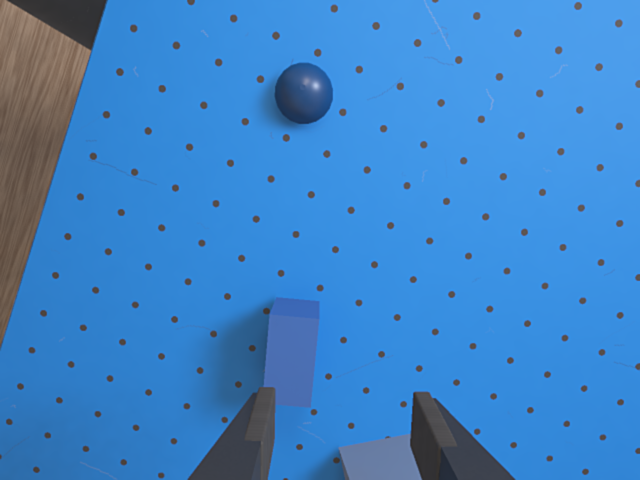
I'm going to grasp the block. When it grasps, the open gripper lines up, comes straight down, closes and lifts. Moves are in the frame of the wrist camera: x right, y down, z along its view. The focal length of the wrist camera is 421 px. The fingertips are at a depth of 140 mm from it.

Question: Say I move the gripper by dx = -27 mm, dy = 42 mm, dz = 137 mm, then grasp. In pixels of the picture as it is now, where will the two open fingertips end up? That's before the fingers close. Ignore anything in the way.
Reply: [256, 391] and [324, 393]

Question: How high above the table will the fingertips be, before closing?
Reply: 15 mm

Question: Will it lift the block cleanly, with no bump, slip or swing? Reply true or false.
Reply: true

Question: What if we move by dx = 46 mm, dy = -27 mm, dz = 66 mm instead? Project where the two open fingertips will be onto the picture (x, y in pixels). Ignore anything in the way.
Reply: [383, 304] and [475, 307]

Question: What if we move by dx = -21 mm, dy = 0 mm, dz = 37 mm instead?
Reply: [234, 378] and [342, 381]

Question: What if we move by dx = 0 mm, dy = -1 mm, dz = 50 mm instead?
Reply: [287, 367] and [387, 370]

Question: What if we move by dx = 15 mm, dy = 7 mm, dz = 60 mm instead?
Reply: [321, 378] and [416, 380]

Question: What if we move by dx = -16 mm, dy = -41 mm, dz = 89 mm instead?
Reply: [263, 270] and [346, 273]

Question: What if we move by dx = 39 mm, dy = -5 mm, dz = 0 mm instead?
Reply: [393, 398] and [529, 402]

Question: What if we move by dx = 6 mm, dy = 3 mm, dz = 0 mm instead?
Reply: [292, 423] and [428, 427]
